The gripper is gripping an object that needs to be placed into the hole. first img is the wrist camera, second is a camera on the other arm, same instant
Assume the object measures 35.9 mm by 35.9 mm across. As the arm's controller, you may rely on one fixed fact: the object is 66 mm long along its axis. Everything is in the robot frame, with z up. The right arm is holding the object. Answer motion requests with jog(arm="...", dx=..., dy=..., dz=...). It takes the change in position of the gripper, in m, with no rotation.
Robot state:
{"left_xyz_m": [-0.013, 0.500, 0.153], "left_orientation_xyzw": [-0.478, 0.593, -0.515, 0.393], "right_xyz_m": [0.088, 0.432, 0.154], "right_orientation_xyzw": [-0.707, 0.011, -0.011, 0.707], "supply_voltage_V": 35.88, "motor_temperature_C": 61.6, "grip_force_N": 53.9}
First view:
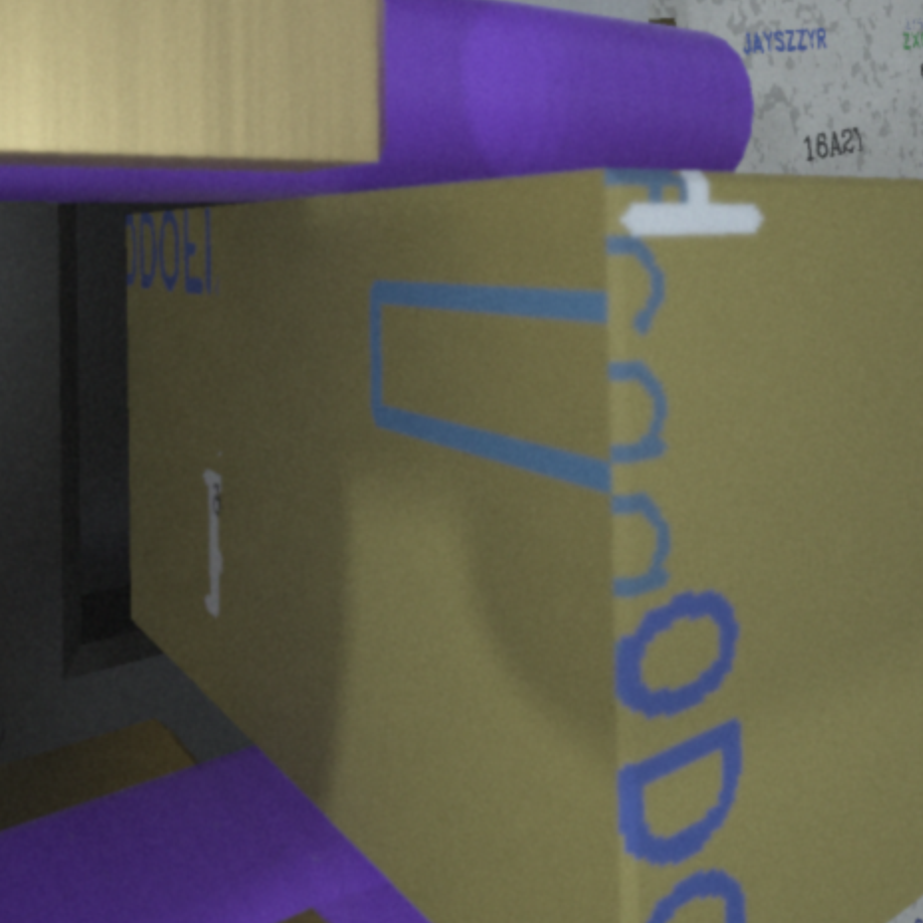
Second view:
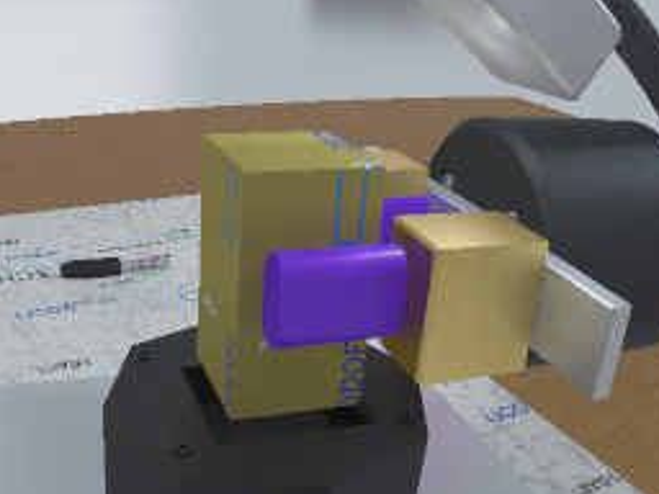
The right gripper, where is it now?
[0.088, 0.432, 0.154]

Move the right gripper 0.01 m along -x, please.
jog(arm="right", dx=-0.010, dy=0.000, dz=0.000)
